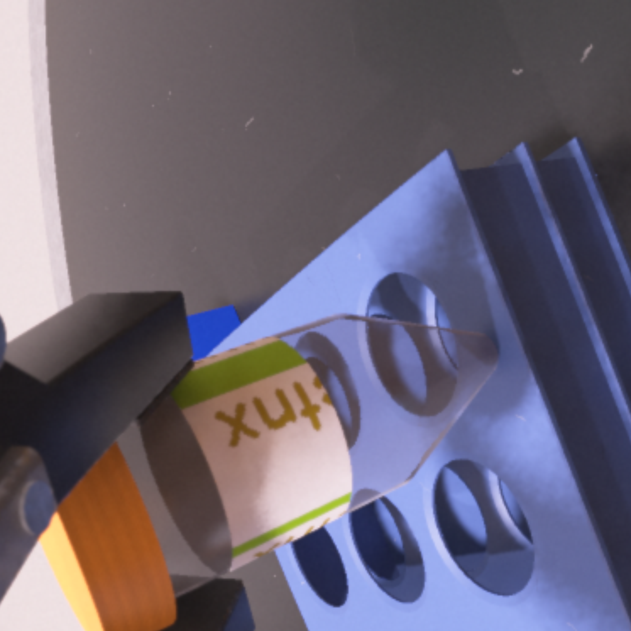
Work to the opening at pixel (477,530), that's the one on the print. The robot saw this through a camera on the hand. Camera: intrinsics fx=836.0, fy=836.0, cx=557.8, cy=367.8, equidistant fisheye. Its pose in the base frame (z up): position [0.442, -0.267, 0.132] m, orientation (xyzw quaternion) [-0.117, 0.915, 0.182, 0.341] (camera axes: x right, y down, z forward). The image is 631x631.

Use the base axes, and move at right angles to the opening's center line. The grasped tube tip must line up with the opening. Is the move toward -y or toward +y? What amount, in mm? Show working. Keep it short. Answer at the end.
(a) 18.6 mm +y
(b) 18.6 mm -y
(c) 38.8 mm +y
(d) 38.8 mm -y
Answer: Move toward the bottom of the picture ≈ 29.8 mm, along [-0.63, 0.77, 0.00]
Move further from the camera ≈ 25.1 mm, along [0.77, 0.63, 0.00]
y: 29.8 × 0.77 + 25.1 × 0.63 = 38.8 mm
Final answer: c

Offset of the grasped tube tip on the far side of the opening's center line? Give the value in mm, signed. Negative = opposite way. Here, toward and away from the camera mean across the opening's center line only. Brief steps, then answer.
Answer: Tip at (483, 352), opening at (477, 530)
Gap along the axis ≈ 1.3 mm
Pushed straight in, it lands at (489, 351)
Its miss has a component of 82.1 px nearer to the camera
Scale that way ≈ 3.28 px/mm
Offset = 82.1 / 3.28 = 25.0 mm
Final answer: -25.0

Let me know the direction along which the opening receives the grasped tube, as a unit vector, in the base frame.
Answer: [0.00, 0.00, -1.00]

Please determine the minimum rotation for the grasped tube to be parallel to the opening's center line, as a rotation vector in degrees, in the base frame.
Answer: [3, 0, 0]

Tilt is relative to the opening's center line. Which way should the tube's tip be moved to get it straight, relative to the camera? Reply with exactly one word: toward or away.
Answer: away

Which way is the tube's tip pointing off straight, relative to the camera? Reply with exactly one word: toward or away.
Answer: toward

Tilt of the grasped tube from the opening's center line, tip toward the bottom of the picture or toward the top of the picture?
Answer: Up

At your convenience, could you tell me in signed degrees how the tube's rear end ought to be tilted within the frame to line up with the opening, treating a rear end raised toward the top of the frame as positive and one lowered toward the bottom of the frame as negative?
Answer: +3°

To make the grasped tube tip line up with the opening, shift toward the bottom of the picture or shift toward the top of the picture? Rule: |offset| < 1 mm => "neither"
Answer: Down
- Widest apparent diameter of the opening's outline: 148 px
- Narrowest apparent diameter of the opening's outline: 85 px
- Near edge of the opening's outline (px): (521, 517)
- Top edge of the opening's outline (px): (447, 462)
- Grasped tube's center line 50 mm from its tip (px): (230, 457)
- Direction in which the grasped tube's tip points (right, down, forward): [0.67, -0.31, 0.68]
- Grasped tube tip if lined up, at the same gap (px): (472, 532)
